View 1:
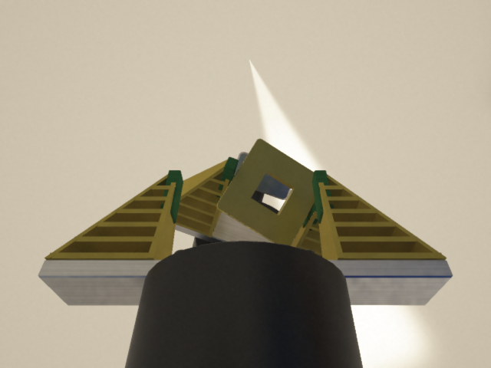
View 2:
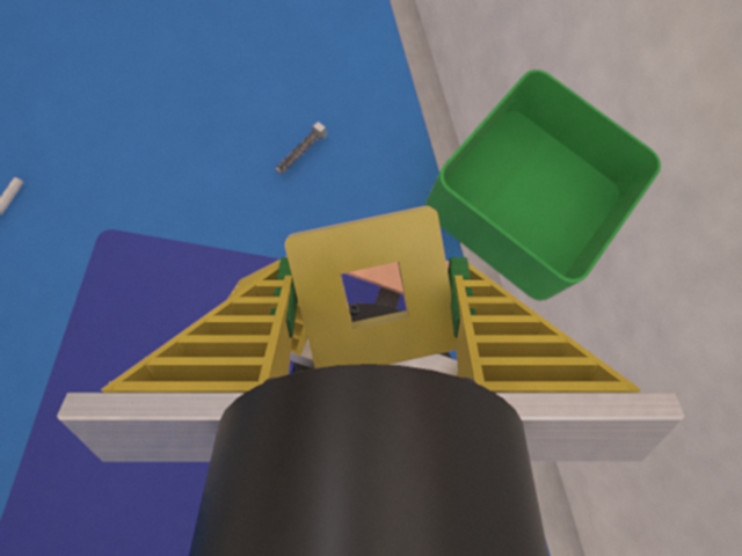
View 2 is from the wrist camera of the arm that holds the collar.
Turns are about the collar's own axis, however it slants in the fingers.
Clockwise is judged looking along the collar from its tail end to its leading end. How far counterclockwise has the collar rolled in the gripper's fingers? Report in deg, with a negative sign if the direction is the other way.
11
